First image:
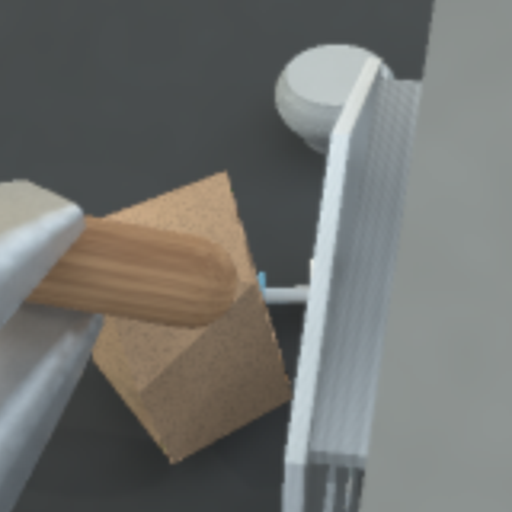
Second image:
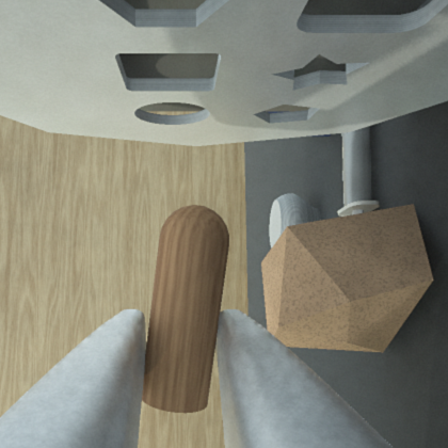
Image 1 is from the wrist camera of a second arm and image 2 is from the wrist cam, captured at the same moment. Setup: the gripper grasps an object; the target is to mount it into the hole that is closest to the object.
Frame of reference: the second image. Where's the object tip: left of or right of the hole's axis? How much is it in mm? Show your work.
Leading end at [198, 205], hole at [172, 114]
Gap along the axis ≈ 25.0 mm
Pushed straight in, it lands at [199, 113]
Its miss has a component of 27.0 px right
Scale that way ≈ 3.63 px/mm
Offset = 27.0 / 3.63 = 7.4 mm
=> 7.4 mm right
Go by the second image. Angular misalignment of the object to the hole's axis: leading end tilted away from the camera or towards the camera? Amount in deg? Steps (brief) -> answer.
If it were straight, the object would be seen about 85° from end-on
It's seen about 85° from end-on
Its tail end leans 85 - 85 = 0°
=> 0 degrees
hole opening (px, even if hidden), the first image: [354, 272]
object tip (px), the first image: [236, 289]
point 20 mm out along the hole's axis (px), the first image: [258, 263]
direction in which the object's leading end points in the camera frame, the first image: [0.98, 0.17, 0.02]
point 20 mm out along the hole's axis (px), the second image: [172, 188]
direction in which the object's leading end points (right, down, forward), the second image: [0.12, -0.99, -0.10]
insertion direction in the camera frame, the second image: [0.00, -0.99, -0.10]
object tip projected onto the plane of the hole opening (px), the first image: [354, 300]
